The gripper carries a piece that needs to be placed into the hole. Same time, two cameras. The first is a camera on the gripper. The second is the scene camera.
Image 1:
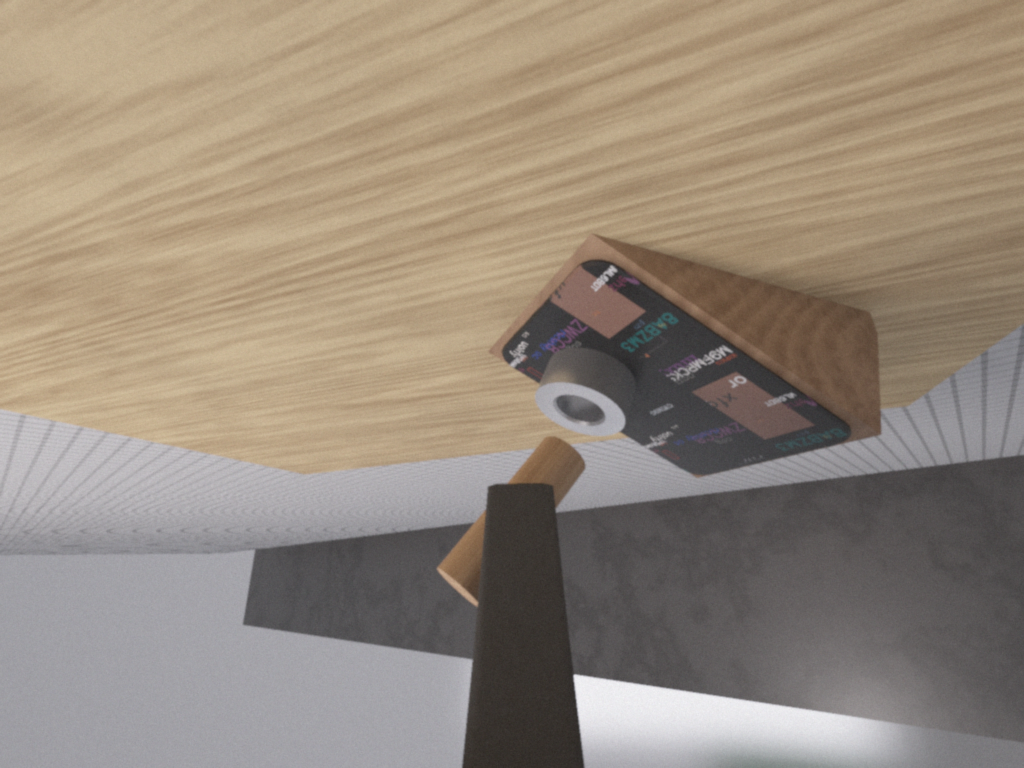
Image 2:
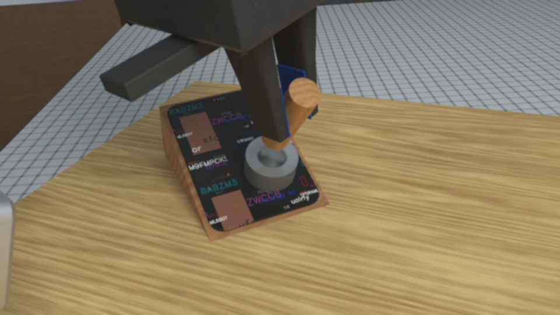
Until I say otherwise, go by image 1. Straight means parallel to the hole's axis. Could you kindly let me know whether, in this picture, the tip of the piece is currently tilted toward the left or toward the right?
The tip is tilted toward the right.

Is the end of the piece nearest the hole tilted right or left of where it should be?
right

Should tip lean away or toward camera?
toward

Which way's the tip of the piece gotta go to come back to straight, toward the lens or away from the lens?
Toward

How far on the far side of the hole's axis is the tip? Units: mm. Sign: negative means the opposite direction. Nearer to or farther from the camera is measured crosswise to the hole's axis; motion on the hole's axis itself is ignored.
0.0
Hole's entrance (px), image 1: (578, 410)
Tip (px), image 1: (564, 454)
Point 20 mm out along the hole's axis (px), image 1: (554, 478)
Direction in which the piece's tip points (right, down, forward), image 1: [0.61, -0.64, 0.47]
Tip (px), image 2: (275, 137)
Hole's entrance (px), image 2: (272, 155)
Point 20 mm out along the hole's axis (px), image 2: (277, 127)
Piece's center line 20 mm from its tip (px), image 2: (288, 116)
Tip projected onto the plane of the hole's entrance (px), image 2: (271, 155)
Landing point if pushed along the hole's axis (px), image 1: (579, 411)
